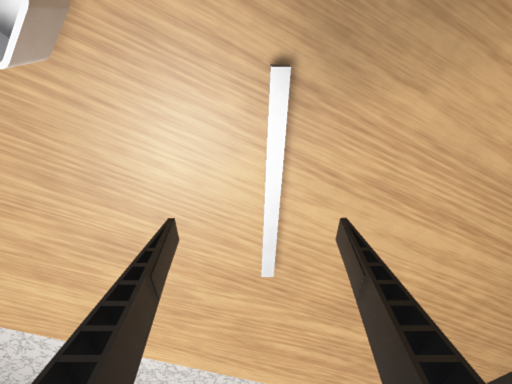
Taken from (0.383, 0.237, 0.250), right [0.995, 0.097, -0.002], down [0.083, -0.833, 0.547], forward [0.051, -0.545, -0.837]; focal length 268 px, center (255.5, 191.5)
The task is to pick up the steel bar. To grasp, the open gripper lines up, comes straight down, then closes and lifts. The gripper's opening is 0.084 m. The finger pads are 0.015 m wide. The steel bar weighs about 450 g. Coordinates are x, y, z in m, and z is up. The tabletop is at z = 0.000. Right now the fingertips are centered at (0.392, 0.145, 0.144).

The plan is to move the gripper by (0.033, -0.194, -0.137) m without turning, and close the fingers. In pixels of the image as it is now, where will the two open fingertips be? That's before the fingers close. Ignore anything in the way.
(235, 272) and (297, 272)

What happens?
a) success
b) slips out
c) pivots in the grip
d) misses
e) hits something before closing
c

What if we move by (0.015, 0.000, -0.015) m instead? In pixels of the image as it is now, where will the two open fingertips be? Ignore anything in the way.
(210, 214) and (357, 214)

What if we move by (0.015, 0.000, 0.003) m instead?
(204, 235) and (366, 234)

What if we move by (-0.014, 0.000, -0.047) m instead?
(173, 181) and (298, 180)

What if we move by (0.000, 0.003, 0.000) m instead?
(176, 224) and (338, 223)

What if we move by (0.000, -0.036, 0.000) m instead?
(181, 275) and (321, 275)

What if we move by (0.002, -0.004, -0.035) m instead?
(193, 198) and (324, 197)

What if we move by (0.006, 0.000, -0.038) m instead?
(201, 190) and (332, 190)
